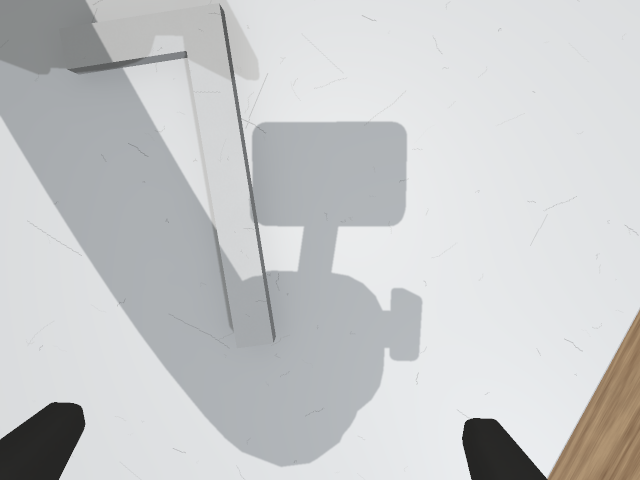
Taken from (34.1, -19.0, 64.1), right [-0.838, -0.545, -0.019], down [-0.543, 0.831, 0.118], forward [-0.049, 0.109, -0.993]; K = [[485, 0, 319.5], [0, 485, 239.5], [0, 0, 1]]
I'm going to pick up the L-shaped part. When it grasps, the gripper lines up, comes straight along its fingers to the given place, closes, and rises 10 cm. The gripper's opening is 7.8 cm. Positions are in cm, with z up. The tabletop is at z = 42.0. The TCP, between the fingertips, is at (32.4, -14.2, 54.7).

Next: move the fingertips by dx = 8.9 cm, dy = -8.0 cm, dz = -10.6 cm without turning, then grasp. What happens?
The fingers miss it, and close on air.

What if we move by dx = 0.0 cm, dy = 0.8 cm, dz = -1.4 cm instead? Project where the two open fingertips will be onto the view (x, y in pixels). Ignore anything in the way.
(97, 414) and (427, 426)

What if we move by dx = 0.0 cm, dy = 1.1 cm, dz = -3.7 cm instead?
(130, 384) and (405, 394)

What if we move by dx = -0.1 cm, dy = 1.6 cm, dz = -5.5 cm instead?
(148, 376) and (391, 385)

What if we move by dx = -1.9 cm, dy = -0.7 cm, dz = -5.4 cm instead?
(232, 348) and (478, 356)

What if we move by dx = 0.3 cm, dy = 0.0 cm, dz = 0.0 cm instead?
(73, 409) and (452, 423)

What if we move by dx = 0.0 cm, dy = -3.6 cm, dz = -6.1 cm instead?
(233, 238) and (474, 246)
